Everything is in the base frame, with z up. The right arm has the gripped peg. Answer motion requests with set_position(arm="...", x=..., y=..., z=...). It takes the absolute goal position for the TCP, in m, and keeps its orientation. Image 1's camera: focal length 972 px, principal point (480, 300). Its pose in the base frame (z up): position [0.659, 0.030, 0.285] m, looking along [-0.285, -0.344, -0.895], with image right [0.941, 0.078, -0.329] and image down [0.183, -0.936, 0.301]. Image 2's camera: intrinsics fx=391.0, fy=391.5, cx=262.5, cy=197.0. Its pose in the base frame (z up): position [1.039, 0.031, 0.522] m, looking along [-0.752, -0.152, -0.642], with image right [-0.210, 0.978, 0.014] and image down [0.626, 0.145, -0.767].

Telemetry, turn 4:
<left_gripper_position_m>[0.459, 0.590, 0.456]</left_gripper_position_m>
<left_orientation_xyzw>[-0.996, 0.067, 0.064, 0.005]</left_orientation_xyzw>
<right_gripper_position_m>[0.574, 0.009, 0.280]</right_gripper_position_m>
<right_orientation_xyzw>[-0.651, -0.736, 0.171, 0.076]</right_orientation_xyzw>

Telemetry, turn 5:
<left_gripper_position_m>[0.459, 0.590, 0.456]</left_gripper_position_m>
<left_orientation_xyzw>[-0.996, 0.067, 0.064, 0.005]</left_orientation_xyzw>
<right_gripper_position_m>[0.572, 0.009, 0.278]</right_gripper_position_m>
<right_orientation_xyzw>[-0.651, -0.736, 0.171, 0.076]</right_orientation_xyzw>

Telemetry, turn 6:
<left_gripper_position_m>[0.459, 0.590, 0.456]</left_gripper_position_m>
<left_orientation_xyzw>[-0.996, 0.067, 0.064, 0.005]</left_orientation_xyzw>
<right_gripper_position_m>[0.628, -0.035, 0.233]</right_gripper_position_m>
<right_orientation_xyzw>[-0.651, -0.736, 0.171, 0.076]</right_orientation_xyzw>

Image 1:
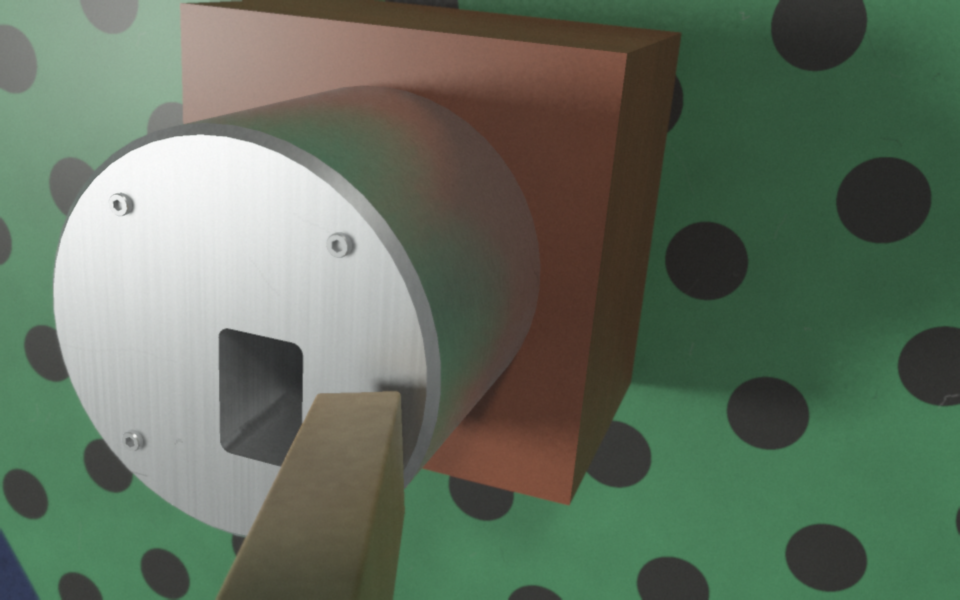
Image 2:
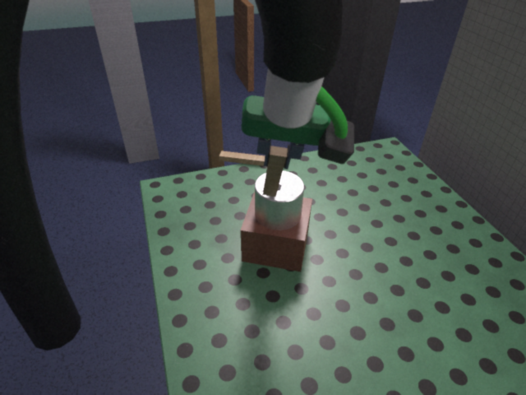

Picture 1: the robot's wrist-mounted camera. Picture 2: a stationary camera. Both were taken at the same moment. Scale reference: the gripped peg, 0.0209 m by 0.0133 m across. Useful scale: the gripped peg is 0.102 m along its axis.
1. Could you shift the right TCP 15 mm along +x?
set_position(arm="right", x=0.643, y=-0.035, z=0.233)
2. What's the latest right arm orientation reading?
[-0.651, -0.736, 0.171, 0.076]
